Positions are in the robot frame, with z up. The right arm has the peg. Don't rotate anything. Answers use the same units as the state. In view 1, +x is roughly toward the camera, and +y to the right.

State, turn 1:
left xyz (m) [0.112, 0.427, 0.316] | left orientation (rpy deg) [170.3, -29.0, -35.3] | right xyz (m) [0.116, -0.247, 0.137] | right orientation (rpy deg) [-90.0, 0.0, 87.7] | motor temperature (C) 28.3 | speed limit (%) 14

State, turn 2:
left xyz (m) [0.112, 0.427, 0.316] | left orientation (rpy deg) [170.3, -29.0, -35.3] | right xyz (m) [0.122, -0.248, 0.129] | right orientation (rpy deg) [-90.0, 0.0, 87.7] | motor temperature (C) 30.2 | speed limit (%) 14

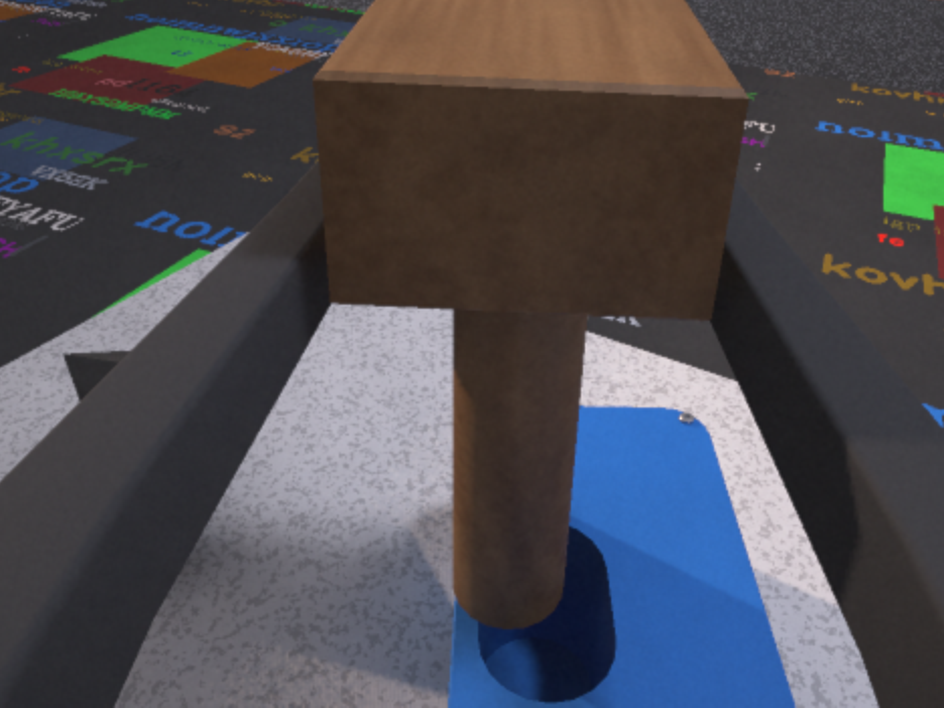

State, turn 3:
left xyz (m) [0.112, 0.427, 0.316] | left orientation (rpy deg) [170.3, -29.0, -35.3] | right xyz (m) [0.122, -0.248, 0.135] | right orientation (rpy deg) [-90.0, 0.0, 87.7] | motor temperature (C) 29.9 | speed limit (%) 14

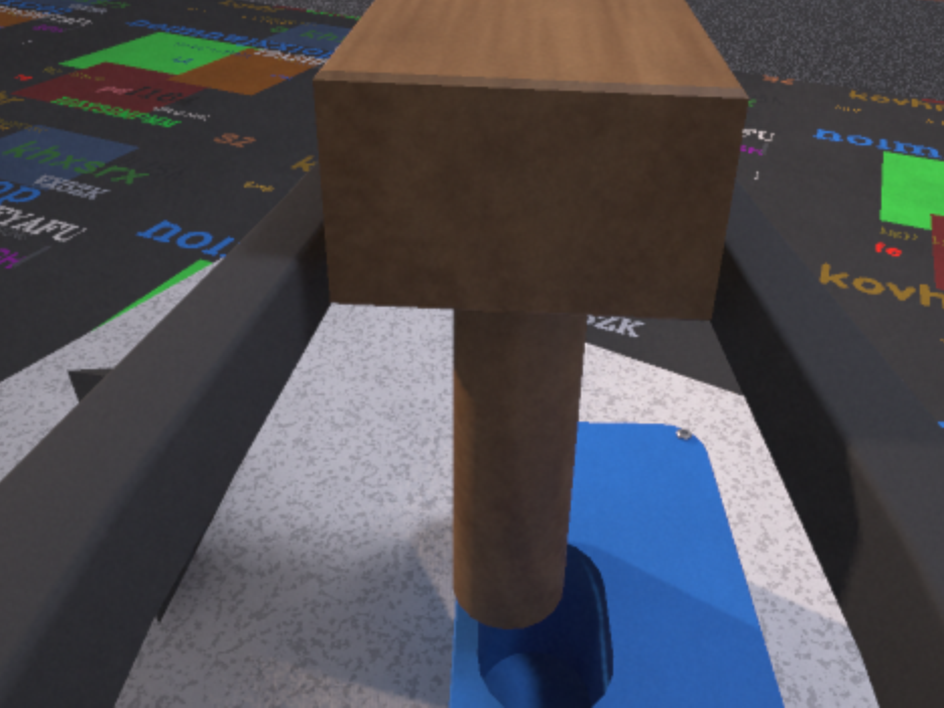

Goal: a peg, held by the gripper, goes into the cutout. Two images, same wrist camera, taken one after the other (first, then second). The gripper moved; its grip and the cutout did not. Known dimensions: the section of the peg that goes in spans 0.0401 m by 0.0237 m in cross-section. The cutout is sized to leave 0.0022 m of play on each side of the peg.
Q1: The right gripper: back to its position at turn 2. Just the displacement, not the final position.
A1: [0.000, 0.000, -0.006]
